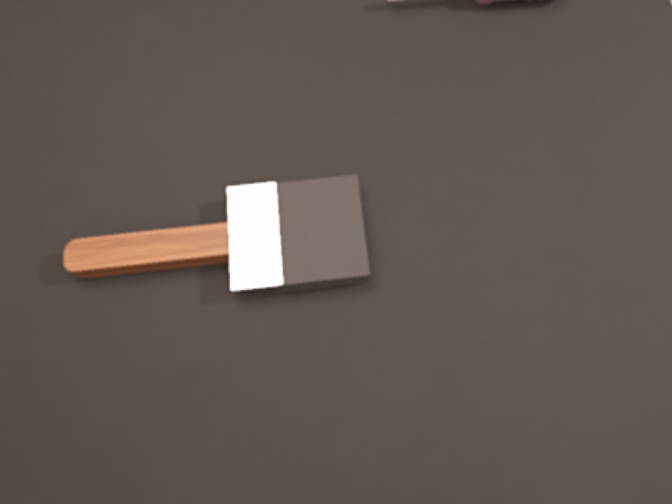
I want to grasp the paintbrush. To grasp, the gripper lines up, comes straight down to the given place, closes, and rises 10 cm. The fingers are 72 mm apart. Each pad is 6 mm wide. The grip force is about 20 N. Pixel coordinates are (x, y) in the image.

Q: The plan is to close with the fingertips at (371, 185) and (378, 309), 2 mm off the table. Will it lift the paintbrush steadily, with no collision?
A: No.
